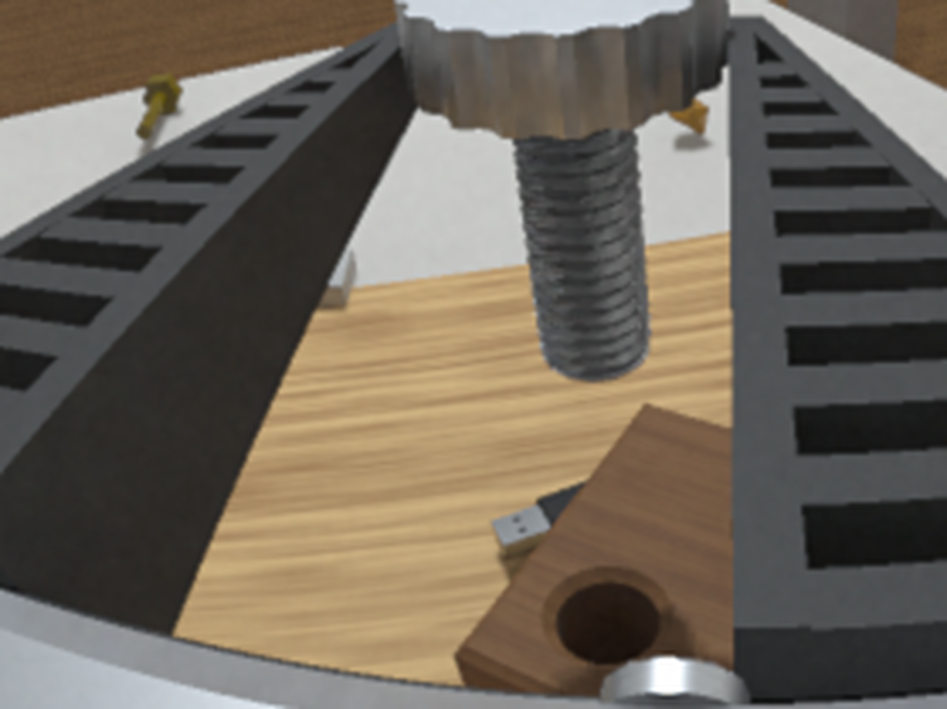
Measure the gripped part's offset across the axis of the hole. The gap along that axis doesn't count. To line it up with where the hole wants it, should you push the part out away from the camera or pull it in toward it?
Pull in

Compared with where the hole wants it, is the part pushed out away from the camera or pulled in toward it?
Pushed out

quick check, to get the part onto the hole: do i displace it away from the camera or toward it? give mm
toward the camera, 15.9 mm

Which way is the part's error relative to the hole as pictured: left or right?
Right

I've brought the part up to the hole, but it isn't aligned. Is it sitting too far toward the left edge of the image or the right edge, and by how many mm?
The right edge, 2.6 mm
